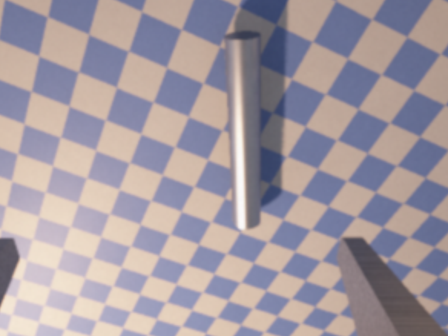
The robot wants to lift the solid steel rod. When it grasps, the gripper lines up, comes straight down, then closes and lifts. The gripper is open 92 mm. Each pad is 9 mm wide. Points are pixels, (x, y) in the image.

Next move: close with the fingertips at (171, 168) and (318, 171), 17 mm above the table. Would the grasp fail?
Yes.
